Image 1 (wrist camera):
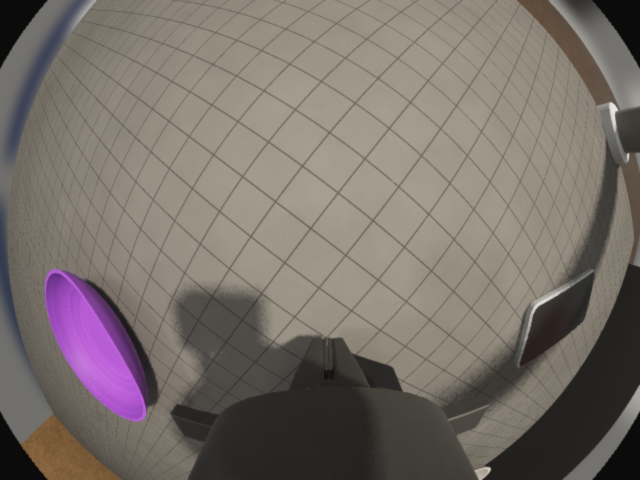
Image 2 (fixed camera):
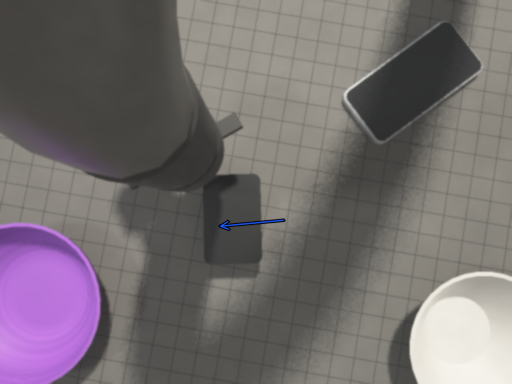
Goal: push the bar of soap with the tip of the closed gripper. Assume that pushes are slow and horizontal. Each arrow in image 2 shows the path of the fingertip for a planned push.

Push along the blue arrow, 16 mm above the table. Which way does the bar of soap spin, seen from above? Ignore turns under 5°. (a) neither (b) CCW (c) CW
c

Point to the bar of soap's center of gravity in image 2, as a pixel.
[233, 218]
